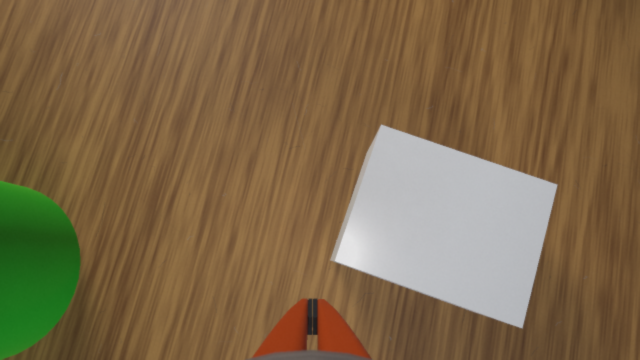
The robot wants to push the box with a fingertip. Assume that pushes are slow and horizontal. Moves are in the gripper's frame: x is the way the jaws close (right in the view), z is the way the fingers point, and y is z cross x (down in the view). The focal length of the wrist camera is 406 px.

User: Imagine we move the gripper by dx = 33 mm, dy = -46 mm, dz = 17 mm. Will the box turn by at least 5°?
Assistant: Yes.

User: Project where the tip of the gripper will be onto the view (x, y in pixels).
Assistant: [395, 184]

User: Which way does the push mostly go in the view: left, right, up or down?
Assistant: up

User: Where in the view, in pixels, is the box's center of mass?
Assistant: [431, 226]

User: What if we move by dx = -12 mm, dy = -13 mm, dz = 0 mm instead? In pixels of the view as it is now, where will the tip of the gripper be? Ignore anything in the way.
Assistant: [282, 273]

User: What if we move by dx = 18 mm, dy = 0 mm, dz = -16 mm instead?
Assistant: [364, 329]
